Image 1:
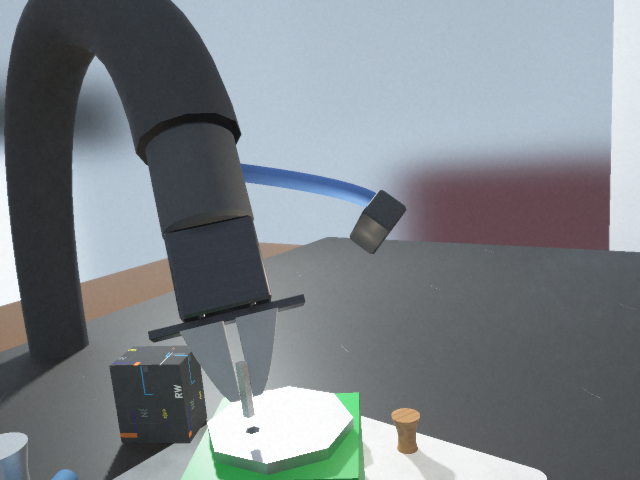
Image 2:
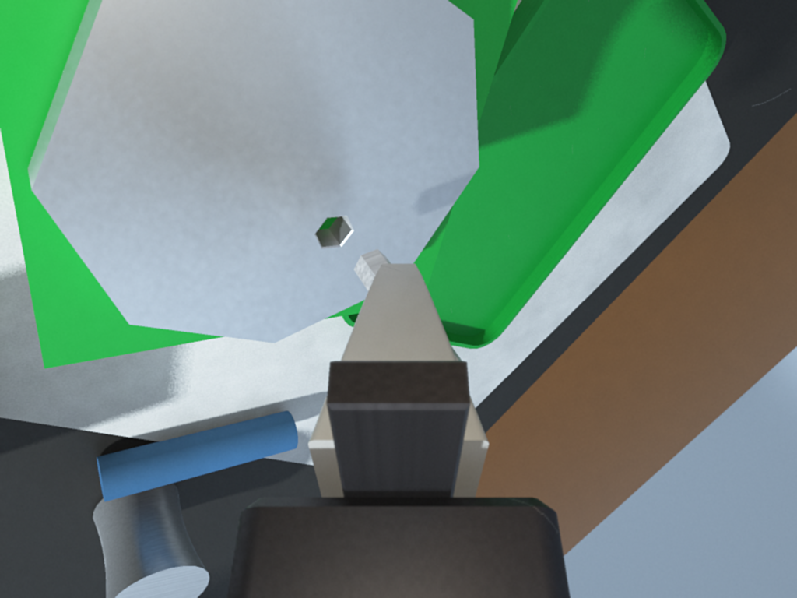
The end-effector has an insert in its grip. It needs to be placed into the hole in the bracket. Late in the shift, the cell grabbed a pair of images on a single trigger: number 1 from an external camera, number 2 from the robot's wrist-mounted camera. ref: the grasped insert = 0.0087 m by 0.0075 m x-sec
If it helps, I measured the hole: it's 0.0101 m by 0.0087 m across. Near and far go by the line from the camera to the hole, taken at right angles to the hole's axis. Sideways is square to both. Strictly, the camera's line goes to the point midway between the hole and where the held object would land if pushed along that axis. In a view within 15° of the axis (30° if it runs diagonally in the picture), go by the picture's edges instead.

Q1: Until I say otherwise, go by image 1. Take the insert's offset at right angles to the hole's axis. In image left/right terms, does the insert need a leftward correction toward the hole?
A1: No
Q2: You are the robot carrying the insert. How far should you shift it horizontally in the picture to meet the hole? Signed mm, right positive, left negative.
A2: +1 mm
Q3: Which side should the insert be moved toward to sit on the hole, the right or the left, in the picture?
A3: right
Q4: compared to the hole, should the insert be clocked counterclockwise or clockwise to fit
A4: clockwise
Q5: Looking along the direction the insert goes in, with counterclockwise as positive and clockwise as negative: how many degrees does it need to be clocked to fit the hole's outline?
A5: -17°
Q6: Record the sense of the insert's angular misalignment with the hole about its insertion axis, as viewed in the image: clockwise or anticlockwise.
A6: anticlockwise
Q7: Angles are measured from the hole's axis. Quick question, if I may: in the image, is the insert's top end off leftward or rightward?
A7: It is off 2° leftward.
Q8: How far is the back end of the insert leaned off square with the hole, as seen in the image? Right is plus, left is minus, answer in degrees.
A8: -2°
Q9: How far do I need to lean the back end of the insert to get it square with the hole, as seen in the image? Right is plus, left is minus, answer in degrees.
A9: 2°
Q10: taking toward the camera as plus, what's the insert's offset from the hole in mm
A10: +3 mm
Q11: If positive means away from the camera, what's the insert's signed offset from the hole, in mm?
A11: -3 mm
